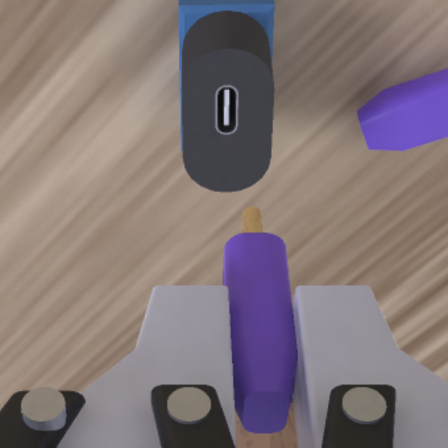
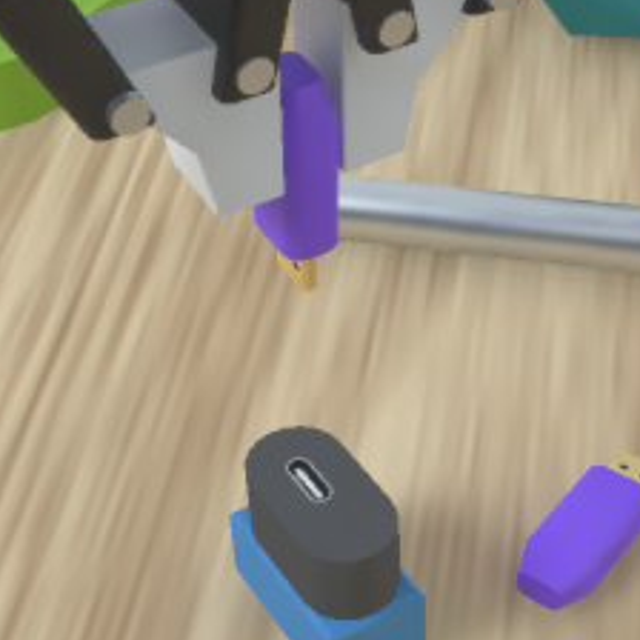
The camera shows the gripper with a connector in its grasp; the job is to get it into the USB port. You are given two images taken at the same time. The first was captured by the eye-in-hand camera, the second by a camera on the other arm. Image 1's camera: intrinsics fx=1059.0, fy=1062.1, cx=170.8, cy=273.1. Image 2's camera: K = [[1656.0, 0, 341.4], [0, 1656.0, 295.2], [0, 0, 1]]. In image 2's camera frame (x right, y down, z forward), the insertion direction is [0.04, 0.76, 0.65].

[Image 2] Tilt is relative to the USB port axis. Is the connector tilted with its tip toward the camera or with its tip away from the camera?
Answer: It's tilted 2° with its tip away from the camera.
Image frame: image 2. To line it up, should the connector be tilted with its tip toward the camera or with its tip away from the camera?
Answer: Tilt it 2° with its tip toward the camera.
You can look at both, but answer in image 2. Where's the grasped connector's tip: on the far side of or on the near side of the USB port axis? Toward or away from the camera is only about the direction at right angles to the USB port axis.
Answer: far side
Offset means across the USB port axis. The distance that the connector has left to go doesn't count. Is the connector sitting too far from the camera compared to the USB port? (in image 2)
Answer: Yes
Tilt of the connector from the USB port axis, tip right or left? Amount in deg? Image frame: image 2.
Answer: 2° left
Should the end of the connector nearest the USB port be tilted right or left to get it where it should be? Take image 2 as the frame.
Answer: right
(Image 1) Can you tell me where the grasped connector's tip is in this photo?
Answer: x=250, y=228
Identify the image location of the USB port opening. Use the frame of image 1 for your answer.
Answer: x=226, y=110
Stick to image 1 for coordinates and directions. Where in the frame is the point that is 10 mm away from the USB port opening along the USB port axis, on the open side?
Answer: x=228, y=145
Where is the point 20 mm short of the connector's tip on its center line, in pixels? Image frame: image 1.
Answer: x=259, y=337
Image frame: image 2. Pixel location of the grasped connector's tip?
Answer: x=297, y=273
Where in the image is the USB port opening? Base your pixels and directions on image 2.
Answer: x=309, y=479
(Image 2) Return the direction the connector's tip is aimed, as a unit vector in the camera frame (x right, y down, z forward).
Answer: [0.00, 0.74, 0.67]
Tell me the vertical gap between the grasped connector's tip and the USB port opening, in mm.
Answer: 35
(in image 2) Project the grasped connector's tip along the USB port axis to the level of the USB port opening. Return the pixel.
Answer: x=311, y=458
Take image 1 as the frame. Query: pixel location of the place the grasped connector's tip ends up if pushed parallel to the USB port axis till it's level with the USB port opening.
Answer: x=241, y=92
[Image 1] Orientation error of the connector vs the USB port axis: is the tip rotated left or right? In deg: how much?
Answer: 1° left
